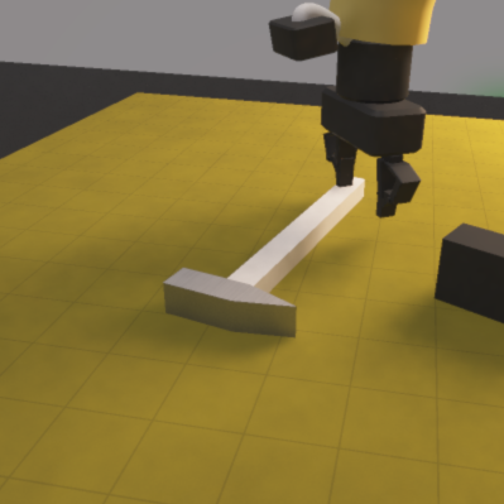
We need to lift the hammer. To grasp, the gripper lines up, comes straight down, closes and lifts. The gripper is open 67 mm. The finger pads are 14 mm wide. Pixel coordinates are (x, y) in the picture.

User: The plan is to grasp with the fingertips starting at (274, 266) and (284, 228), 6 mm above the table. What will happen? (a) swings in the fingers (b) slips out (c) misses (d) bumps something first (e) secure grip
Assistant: d
